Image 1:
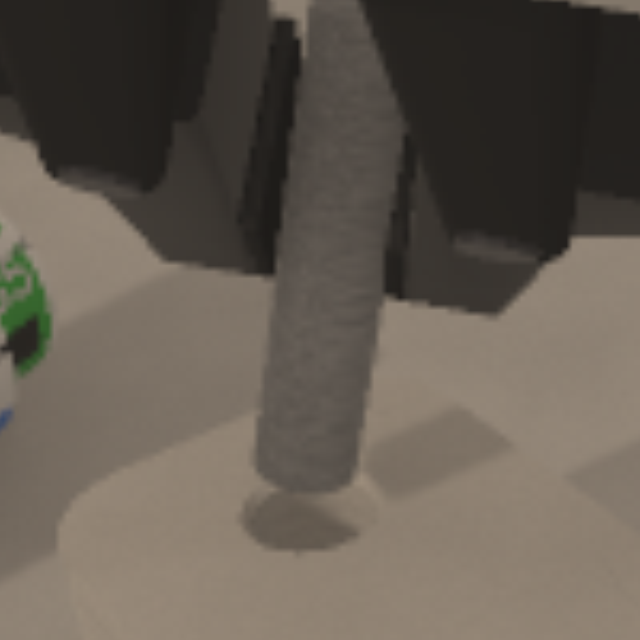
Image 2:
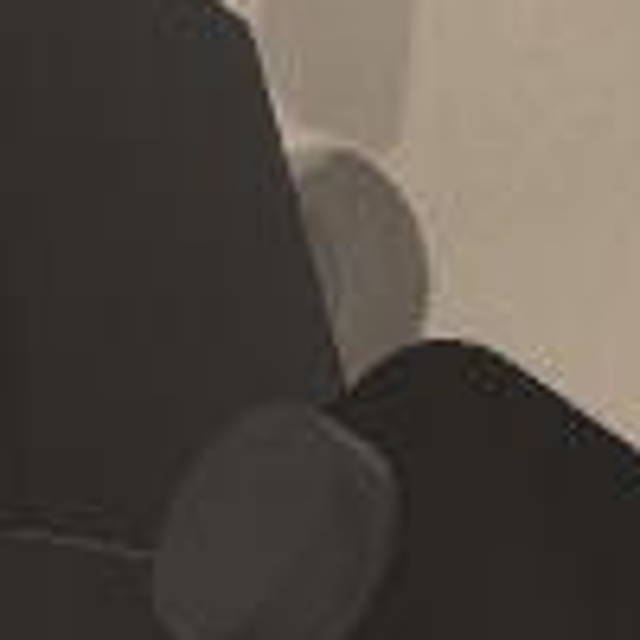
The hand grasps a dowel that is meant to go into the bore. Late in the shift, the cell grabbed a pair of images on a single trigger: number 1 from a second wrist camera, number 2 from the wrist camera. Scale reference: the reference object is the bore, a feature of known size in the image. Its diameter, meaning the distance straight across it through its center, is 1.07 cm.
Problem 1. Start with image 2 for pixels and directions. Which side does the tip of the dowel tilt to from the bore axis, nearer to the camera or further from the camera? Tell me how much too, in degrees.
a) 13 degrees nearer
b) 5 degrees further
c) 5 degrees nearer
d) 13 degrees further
d
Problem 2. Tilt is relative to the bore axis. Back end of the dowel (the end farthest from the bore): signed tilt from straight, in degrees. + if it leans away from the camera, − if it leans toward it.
-13°
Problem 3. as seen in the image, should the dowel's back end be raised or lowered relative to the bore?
it should be lowered.
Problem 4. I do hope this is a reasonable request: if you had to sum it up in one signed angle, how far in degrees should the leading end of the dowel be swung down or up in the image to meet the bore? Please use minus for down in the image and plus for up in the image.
+7°
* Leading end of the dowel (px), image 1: [304, 463]
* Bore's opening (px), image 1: [312, 507]
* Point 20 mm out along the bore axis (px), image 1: [277, 301]
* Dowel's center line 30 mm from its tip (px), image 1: [350, 136]
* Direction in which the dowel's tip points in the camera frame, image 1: [-0.13, 0.83, 0.55]
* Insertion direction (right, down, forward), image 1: [0.12, 0.84, 0.53]
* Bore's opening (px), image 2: [322, 263]
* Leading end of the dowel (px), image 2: [255, 278]
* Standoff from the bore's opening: 5 mm
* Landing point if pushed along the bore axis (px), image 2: [323, 264]
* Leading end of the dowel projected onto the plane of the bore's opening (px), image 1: [312, 508]
